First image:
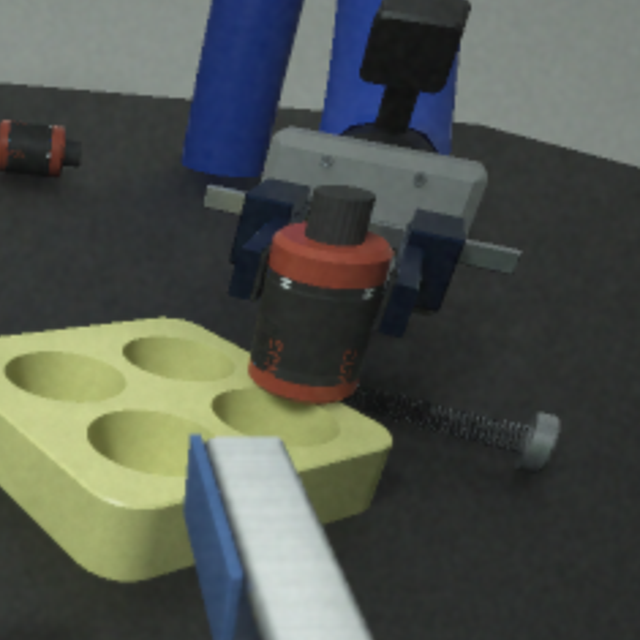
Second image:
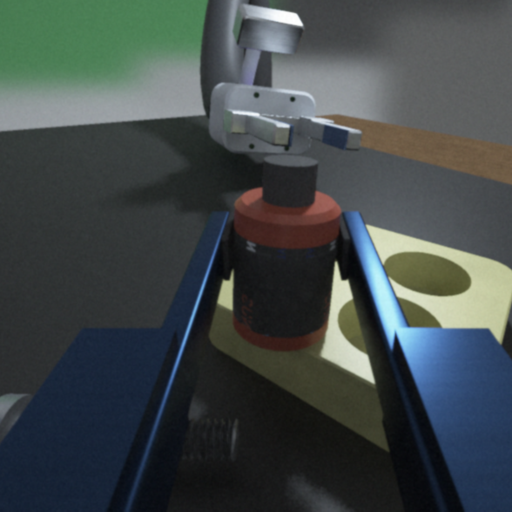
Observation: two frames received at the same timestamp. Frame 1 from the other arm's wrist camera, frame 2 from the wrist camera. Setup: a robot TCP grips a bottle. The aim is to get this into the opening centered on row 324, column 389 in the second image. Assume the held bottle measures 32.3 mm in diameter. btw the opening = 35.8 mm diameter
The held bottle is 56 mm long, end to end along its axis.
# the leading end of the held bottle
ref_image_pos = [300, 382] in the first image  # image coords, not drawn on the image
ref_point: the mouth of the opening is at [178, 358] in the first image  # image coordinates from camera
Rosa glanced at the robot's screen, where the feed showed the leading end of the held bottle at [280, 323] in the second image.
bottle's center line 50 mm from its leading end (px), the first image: [339, 215]
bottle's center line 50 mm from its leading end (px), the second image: [289, 180]
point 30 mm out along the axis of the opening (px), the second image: [401, 247]
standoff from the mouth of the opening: 1.1 mm
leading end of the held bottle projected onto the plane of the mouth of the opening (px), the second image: [280, 325]
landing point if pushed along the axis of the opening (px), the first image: [299, 386]
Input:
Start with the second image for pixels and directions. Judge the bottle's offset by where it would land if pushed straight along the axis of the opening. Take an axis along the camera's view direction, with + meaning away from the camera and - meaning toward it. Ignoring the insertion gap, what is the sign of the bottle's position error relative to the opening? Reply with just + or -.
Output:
-
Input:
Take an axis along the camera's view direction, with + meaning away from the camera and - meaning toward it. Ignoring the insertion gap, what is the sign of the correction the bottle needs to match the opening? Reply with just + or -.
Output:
+
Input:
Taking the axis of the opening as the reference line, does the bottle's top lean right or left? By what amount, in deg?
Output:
right, 1.6°
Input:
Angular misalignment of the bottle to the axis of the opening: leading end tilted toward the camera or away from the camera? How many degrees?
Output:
toward, 3.7°
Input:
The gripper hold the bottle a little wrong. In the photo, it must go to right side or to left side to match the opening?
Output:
Right side
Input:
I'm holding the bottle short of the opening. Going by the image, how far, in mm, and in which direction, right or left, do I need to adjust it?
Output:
36.8 mm, right
